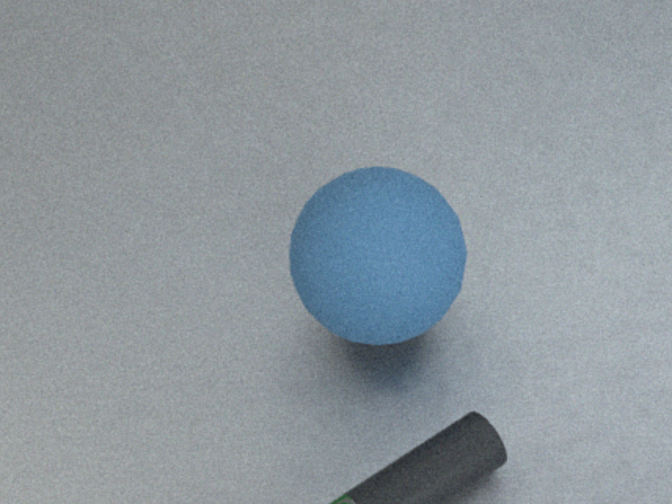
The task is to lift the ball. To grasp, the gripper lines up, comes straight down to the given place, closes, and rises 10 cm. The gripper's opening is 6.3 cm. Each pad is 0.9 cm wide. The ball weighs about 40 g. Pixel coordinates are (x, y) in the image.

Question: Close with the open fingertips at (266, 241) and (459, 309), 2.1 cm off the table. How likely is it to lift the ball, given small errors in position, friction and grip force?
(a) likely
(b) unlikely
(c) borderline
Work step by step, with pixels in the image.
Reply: Way in: clear.
The fingers overlap it by 2.9 cm from their tips.
Width at the pads: 4.9 cm
Once gripped, the pads press on it head-on.
Weight: about 40 g
Center of mass: (378, 256), 0.5 cm horizontally from the middle of where it's gripped
The pads can hold that.
Answer: a
